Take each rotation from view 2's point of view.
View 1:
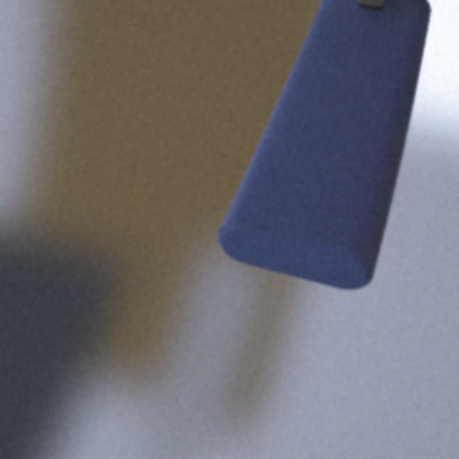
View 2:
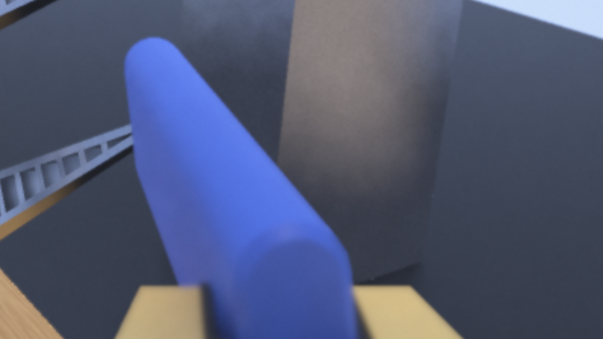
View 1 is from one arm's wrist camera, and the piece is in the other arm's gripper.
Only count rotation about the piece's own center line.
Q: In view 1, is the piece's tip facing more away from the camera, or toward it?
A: Toward

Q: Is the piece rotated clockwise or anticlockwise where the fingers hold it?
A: Anticlockwise

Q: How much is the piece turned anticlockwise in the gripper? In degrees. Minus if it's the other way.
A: +6.4
